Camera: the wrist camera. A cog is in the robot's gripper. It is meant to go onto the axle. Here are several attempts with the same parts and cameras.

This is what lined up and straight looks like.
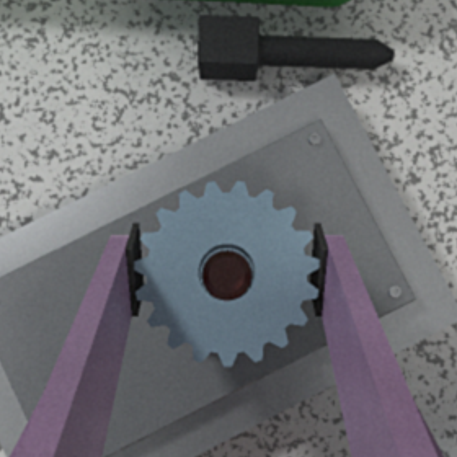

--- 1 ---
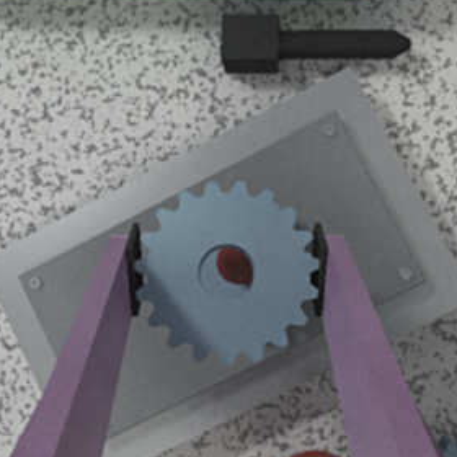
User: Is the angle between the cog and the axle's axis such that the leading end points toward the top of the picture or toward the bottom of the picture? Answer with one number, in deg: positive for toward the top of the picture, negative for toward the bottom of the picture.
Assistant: -3
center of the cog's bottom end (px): (226, 274)

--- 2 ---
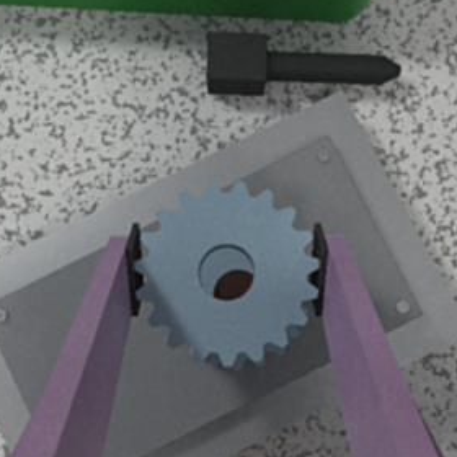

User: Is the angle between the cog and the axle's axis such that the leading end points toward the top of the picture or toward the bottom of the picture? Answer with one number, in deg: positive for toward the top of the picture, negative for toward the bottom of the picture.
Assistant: 0
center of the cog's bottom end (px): (226, 274)

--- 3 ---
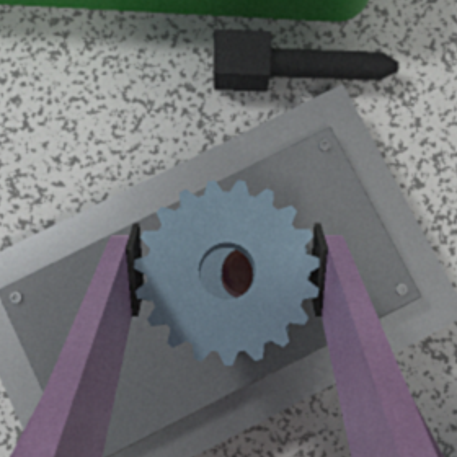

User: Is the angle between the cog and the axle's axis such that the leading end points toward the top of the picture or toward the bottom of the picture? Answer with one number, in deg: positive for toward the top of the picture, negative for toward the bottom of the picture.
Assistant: 0
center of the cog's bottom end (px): (226, 274)

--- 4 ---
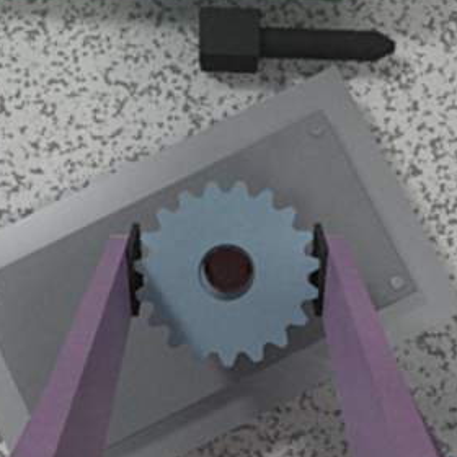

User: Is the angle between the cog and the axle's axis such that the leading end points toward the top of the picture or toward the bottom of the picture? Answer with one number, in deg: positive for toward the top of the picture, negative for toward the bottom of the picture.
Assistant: 0
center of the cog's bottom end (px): (226, 274)

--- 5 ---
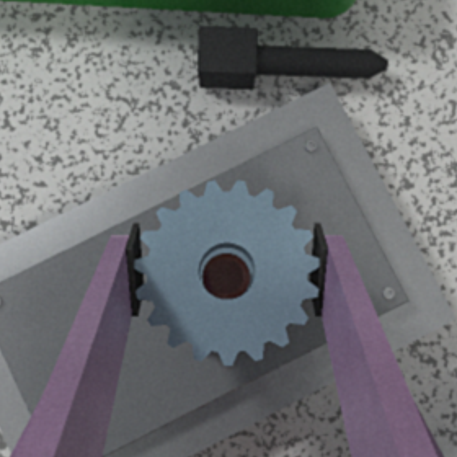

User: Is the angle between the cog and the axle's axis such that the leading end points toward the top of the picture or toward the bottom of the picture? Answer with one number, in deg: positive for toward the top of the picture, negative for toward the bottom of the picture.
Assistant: -1
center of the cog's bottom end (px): (226, 274)

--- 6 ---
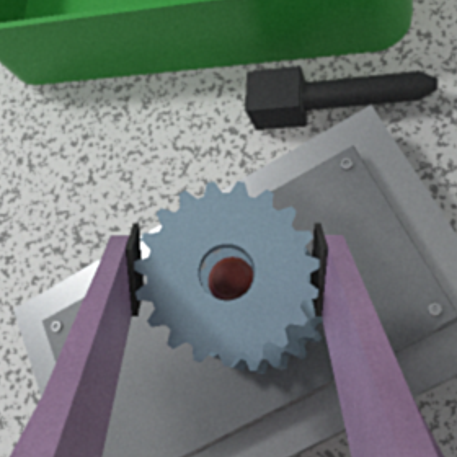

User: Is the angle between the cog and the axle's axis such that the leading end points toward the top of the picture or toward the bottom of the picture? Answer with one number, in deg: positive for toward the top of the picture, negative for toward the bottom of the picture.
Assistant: +11
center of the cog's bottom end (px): (226, 274)

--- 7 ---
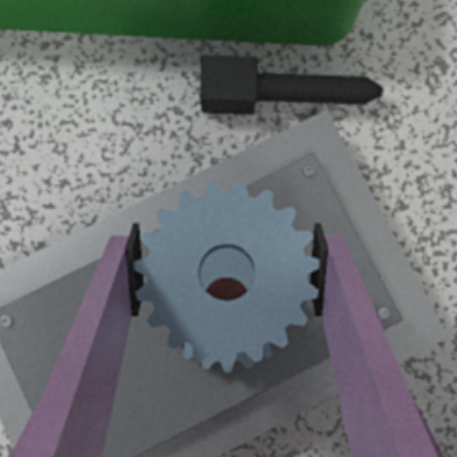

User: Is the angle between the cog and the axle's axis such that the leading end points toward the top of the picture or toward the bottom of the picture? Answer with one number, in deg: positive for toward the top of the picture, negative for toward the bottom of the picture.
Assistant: +1
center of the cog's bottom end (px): (226, 274)
